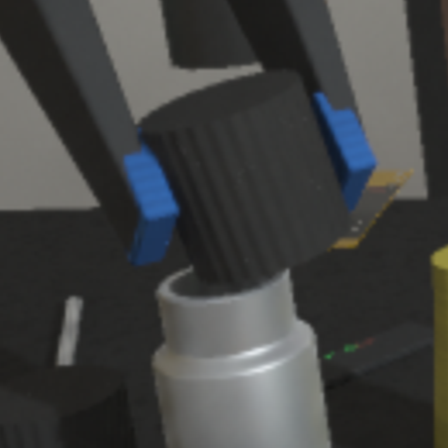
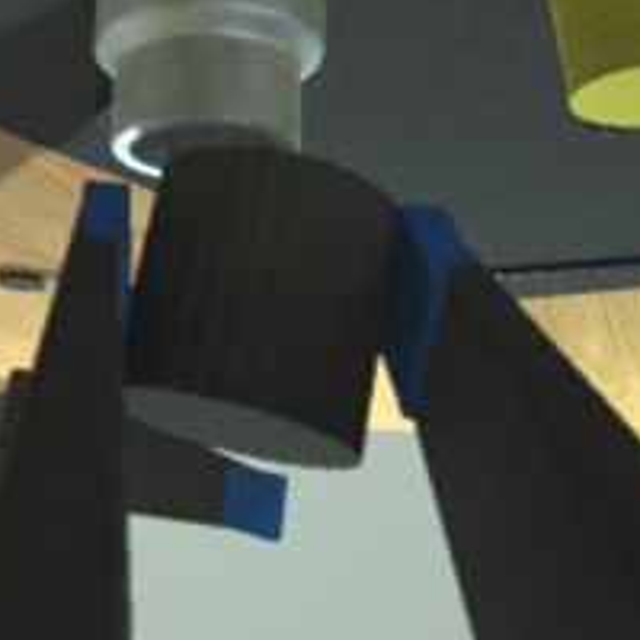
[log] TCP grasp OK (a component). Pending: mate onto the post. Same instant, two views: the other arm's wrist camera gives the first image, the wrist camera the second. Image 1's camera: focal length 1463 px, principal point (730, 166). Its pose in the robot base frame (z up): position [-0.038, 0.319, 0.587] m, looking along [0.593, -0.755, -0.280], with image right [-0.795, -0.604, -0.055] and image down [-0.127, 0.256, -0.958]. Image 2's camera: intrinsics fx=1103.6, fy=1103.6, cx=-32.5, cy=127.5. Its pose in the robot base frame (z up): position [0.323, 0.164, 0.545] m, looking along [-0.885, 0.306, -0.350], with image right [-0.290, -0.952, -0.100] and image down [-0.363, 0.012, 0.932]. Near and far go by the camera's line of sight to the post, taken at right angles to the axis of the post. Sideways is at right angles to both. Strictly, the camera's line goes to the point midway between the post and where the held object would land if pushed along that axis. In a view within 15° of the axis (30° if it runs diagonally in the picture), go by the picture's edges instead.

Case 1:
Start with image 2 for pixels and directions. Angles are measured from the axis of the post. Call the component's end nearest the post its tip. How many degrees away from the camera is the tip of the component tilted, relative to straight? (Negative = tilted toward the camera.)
4°
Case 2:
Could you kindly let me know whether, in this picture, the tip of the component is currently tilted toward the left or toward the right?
The tip is tilted toward the right.
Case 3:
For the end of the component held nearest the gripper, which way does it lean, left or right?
left
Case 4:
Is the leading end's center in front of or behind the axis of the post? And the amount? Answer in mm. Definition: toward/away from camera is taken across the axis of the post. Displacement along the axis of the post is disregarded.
behind, 4 mm
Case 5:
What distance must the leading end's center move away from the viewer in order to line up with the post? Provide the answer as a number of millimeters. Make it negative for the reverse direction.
-4
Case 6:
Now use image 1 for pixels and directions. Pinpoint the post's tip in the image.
(223, 278)
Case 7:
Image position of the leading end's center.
(275, 246)
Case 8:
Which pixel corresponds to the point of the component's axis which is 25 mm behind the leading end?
(227, 122)
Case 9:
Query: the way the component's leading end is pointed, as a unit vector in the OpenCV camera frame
[0.23, 0.91, 0.35]
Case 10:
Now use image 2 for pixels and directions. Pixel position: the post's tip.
(203, 152)
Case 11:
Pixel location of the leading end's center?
(276, 198)
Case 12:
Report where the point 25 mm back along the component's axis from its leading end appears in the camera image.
(236, 393)
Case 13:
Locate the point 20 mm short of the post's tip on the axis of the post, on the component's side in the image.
(199, 312)
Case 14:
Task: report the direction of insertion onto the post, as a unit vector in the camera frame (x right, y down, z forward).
[0.10, -0.93, 0.35]
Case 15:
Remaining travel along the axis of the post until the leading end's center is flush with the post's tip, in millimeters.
4 mm
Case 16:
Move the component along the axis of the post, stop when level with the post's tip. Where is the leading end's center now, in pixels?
(276, 165)
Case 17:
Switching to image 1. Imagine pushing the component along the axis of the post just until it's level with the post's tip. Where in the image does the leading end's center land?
(278, 268)
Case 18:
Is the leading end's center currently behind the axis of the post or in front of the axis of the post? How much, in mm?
behind, 1 mm
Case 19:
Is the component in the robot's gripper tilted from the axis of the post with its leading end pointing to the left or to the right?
right
